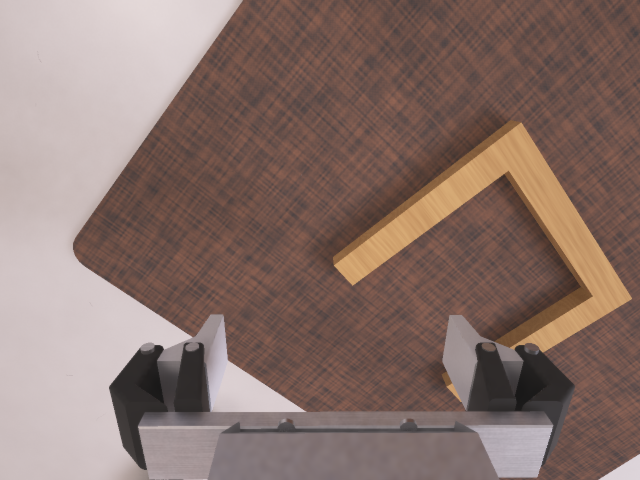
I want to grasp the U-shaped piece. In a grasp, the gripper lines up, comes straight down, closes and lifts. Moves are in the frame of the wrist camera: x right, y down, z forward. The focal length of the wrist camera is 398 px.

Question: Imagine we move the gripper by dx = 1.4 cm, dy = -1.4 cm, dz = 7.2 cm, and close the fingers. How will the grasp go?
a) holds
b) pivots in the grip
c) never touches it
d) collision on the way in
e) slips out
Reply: e

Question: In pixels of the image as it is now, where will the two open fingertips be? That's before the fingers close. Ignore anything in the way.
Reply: [277, 284] and [430, 285]

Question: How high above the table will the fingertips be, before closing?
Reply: 0.3 cm

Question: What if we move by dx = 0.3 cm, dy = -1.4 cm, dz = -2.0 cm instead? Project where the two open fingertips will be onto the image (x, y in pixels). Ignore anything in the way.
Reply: [222, 312] and [472, 313]

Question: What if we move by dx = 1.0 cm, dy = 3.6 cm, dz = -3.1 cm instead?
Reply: [233, 470] and [504, 469]

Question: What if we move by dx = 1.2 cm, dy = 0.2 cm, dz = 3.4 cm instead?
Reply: [266, 325] and [448, 325]

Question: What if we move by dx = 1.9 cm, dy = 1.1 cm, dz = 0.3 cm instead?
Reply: [273, 362] and [489, 362]

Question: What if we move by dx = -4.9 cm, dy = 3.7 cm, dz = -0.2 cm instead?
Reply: [103, 430] and [327, 429]

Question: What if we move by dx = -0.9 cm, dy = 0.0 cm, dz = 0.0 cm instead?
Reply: [202, 338] and [423, 339]

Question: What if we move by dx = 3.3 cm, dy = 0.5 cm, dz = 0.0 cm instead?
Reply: [305, 351] and [524, 351]
